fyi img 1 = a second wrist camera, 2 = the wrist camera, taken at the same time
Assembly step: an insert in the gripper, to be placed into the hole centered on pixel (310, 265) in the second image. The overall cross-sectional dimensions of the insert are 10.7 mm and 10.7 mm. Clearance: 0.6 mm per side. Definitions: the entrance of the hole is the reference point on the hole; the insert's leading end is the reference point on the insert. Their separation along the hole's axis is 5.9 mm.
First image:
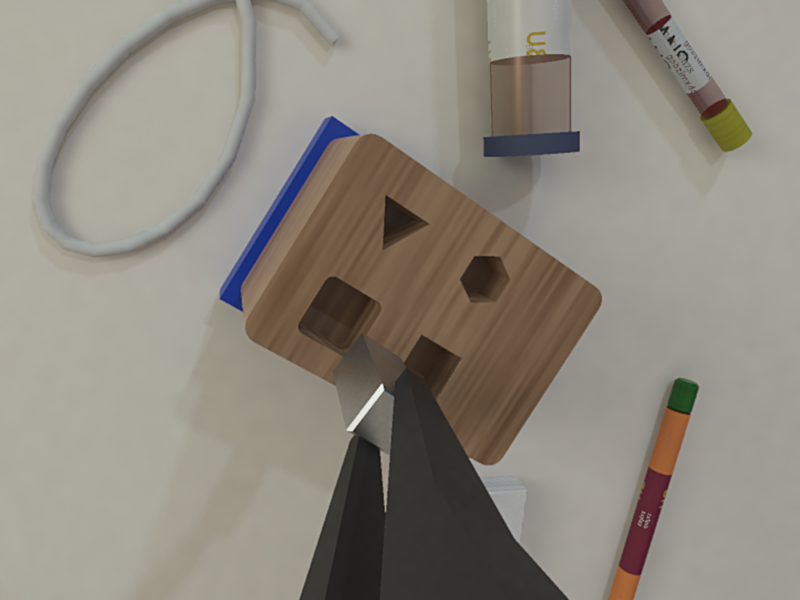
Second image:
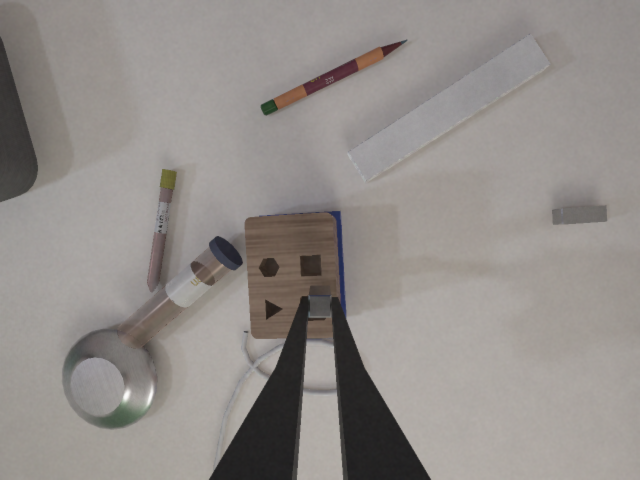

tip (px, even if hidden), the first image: (366, 363)
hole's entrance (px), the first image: (428, 368)
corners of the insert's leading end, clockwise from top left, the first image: (362, 335), (396, 357), (370, 390), (336, 369)
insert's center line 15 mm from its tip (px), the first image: (377, 392)
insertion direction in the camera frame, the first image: [-0.25, -0.21, 0.95]
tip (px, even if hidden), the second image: (320, 294)
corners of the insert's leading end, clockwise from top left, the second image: (311, 286), (328, 286), (328, 303), (311, 303)
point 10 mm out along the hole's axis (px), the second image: (308, 267)
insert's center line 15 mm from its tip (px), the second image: (320, 300)
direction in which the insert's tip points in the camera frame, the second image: [0.00, -0.03, 1.00]
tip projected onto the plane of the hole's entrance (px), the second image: (321, 292)
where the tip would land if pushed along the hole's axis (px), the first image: (361, 355)
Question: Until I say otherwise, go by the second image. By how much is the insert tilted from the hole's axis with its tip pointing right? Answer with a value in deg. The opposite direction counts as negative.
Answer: -6
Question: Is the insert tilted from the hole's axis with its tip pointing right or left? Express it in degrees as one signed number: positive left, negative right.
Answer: +6
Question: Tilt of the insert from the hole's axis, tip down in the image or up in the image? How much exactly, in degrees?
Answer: 0°
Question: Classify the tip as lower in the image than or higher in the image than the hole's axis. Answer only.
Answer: lower
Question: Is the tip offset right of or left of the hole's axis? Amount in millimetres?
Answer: 5.9 mm right
